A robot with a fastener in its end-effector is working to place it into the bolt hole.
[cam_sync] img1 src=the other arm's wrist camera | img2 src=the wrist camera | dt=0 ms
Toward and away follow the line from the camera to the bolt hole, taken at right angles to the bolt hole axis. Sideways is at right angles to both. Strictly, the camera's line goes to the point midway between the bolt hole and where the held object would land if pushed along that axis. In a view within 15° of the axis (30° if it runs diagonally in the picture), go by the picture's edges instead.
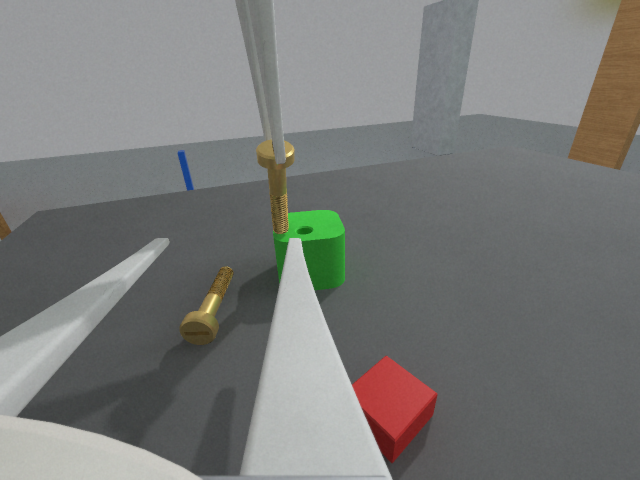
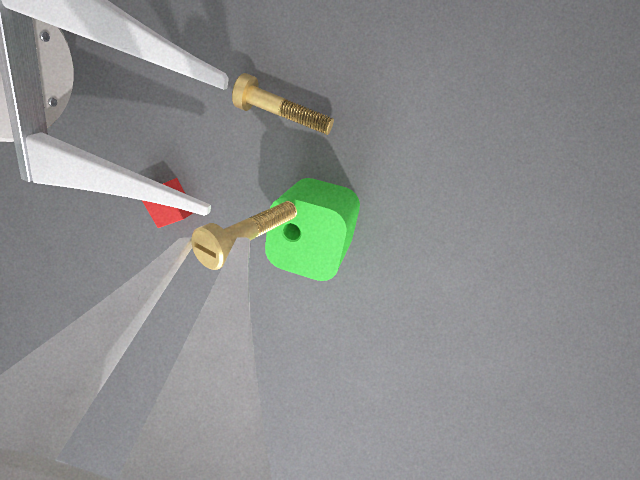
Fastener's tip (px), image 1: (280, 229)
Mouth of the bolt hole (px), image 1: (304, 230)
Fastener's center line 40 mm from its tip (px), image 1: (277, 175)
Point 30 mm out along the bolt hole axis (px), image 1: (300, 185)
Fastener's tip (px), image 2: (289, 209)
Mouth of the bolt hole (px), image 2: (291, 232)
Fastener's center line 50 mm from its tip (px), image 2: (216, 244)
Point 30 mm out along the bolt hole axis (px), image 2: (269, 257)
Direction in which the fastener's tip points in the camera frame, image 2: [0.56, -0.36, 0.75]
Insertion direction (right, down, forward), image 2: [0.28, -0.43, 0.86]
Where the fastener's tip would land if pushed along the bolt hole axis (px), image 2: (292, 207)
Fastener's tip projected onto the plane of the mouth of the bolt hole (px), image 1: (281, 233)
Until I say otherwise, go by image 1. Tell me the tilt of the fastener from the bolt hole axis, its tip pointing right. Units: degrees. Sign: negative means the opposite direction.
-3
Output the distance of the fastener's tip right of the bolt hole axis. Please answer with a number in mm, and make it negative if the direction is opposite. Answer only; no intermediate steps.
-14.7
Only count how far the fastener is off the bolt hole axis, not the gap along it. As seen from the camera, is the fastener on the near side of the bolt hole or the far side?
near
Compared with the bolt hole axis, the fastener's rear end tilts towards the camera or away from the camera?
Towards
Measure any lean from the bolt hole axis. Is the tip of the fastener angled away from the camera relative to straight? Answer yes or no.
yes
